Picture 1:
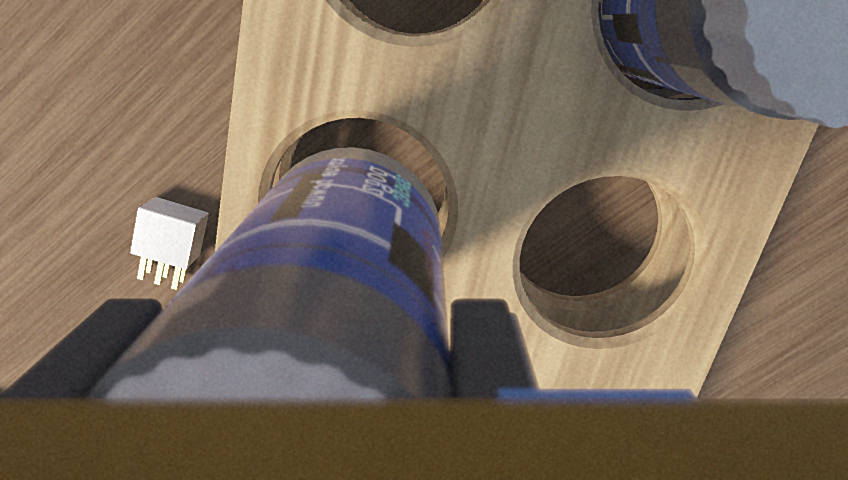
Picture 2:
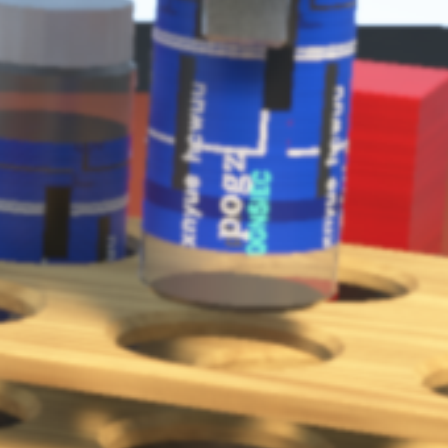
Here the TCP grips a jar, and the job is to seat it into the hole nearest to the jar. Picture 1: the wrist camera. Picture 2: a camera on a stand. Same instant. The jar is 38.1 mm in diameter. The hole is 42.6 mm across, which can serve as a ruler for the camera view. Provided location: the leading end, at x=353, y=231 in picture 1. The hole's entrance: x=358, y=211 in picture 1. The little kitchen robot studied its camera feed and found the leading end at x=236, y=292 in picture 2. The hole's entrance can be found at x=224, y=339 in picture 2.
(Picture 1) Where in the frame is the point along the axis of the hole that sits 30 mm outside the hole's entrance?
x=341, y=260

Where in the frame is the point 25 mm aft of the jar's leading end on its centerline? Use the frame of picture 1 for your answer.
x=337, y=278

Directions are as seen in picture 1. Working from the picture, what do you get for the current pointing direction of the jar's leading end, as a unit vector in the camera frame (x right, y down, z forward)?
[0.00, -0.34, 0.94]

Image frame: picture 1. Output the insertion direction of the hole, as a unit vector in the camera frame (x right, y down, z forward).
[0.00, -0.34, 0.94]

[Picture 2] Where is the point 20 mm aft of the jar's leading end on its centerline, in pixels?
x=243, y=190

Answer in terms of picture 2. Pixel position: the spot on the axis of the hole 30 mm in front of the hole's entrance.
x=235, y=187

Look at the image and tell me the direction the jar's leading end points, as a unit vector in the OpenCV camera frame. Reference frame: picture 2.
[-0.06, 0.97, 0.24]

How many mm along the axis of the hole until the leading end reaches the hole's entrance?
9.5 mm

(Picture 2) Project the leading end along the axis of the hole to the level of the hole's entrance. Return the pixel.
x=233, y=339

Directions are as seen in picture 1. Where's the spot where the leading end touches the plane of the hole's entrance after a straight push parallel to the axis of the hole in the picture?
x=358, y=217

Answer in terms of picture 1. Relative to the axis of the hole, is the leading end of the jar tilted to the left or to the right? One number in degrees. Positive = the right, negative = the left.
0

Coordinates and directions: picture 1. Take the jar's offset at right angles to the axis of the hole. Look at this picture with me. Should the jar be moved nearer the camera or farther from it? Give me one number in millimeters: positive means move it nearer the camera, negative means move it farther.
+1.7 mm

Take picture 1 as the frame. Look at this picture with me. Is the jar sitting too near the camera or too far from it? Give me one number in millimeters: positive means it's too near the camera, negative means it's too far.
-1.7 mm
